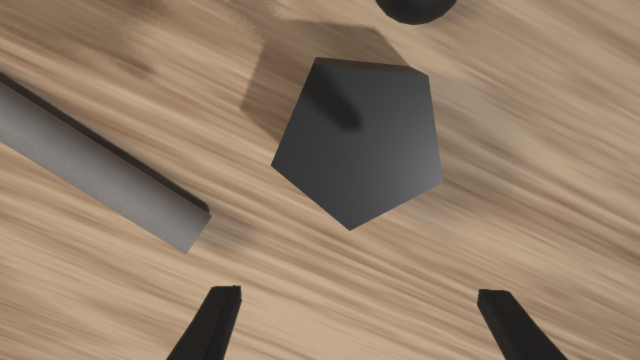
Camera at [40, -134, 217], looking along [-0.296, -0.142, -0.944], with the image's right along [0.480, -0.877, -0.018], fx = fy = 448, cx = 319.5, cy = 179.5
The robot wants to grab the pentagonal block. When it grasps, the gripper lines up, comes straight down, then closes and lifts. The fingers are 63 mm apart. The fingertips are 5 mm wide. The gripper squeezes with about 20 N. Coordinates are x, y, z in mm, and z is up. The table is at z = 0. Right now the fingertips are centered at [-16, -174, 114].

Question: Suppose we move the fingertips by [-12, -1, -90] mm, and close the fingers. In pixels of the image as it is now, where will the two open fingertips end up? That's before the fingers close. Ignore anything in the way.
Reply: [267, 204] and [402, 205]

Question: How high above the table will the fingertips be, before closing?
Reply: 24 mm

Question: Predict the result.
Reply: It slips out as the fingers close.

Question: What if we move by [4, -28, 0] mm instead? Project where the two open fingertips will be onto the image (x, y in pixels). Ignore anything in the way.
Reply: [338, 325] and [569, 329]

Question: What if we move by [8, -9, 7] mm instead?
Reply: [284, 299] and [536, 303]

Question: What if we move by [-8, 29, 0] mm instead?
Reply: [130, 268] and [368, 271]
